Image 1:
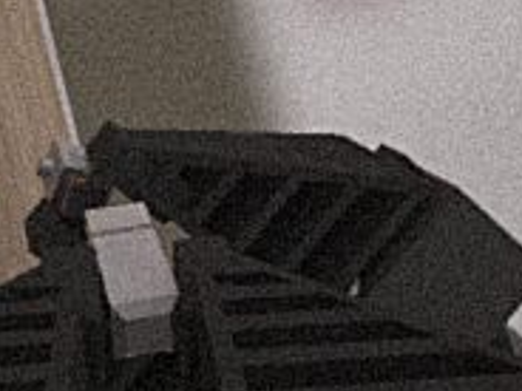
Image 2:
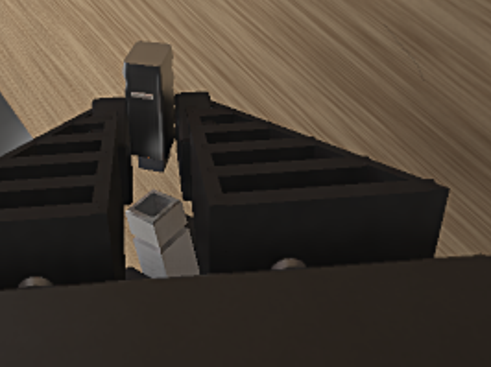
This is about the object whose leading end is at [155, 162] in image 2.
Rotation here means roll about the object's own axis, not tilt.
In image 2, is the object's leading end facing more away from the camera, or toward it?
away

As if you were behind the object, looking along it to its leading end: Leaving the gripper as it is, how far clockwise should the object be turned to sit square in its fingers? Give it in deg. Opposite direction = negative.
-19

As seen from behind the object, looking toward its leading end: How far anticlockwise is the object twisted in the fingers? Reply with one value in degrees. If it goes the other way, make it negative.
-19

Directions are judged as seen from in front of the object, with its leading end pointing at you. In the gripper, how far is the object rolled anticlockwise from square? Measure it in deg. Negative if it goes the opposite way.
19

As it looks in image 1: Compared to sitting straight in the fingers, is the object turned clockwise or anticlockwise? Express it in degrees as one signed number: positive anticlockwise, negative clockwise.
19
